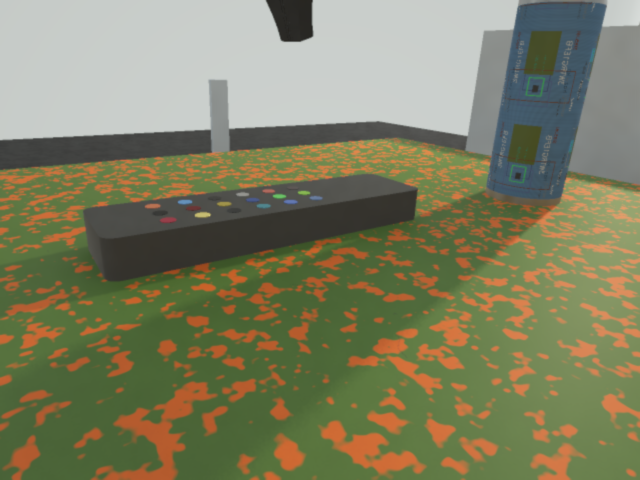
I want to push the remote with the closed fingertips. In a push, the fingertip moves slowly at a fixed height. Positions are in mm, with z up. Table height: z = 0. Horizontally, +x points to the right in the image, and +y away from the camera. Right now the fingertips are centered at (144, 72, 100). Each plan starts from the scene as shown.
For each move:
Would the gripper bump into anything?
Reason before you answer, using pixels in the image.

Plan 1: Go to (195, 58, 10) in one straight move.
Path of the gripper's tip: (297, 39) to (376, 201)
Height above the table: 100 mm to 10 mm
After 92 mm, a finger hits the remote at (364, 188).
Answer: Yes.

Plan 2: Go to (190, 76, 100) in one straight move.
Path of the gripper's tip: (297, 39) to (376, 43)
Height above the table: 100 mm to 100 mm
Nothing is in the way.
Answer: No.

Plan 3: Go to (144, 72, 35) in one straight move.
Path of the gripper's tip: (297, 39) to (295, 153)
Height above the table: 100 mm to 35 mm
Nothing is in the way.
Answer: No.

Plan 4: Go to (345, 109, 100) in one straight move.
Path of the gripper's tip: (297, 39) to (610, 56)
Height above the table: 100 mm to 100 mm
After 155 mm, a finger hits the can at (538, 49).
Answer: Yes.

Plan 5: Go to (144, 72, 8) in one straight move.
Path of the gripper's tip: (297, 39) to (294, 196)
Height above the table: 100 mm to 8 mm
After 80 mm, a finger hits the remote at (297, 182).
Answer: Yes.
